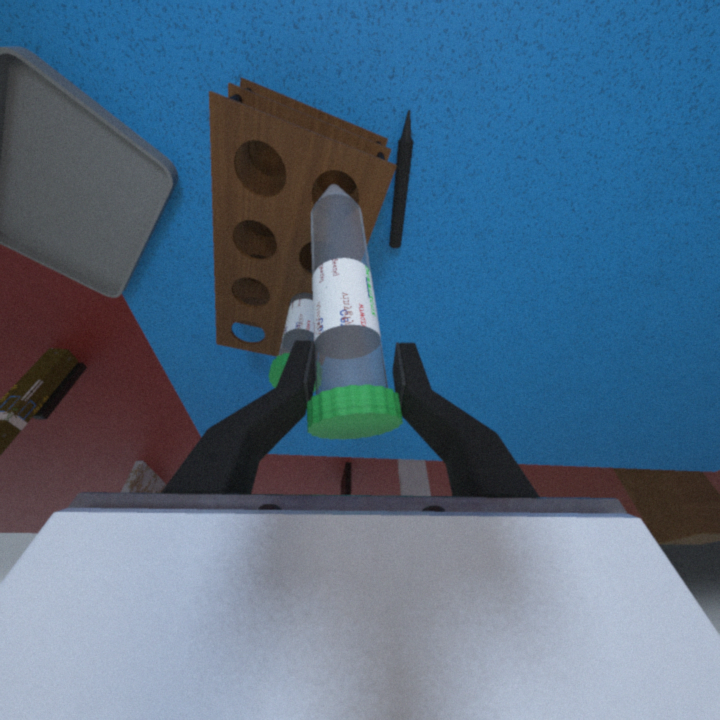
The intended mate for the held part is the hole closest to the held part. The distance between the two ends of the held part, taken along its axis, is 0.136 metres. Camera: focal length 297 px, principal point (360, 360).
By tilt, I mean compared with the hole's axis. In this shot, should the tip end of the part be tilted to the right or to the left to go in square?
It should be tilted to the right.
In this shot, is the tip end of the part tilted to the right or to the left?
It's tilted to the left.
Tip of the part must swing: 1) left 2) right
2
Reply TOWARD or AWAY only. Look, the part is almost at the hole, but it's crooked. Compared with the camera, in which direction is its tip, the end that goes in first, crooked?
TOWARD
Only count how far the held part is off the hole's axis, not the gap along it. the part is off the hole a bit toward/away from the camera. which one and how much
toward, 7.0 mm
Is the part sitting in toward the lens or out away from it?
in
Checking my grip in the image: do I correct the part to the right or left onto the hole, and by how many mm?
Right, 1.2 mm
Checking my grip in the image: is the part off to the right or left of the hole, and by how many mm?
Left, 1.2 mm
